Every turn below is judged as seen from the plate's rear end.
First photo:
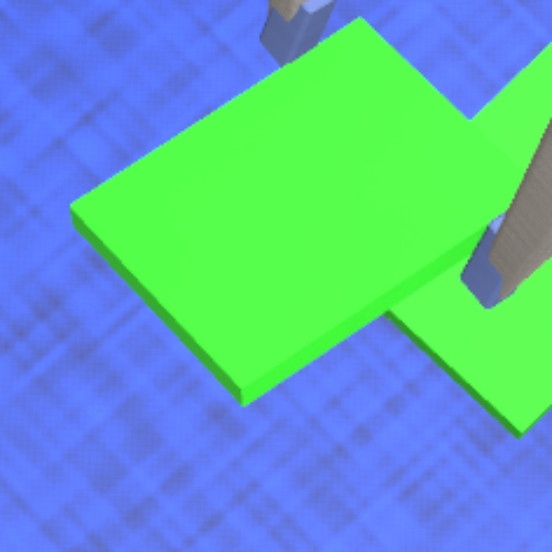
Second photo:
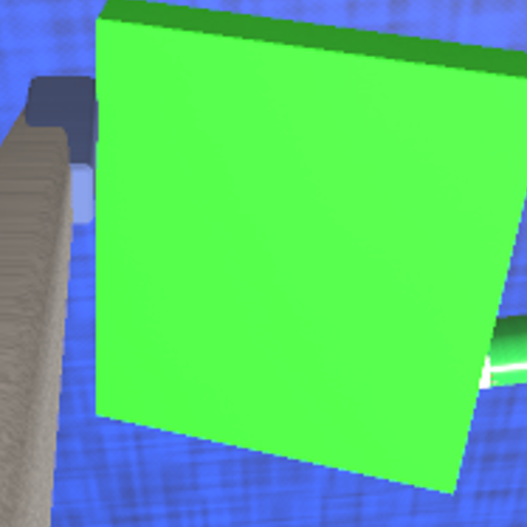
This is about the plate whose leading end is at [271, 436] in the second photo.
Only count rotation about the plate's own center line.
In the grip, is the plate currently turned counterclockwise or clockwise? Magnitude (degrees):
Clockwise, 14°
